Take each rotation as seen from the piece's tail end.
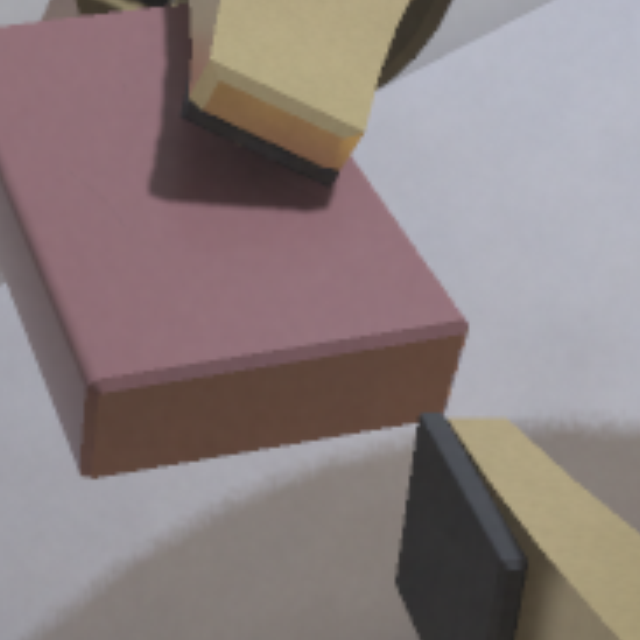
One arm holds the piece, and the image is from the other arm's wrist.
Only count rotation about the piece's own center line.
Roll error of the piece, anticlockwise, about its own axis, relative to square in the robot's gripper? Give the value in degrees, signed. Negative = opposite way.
-21.7
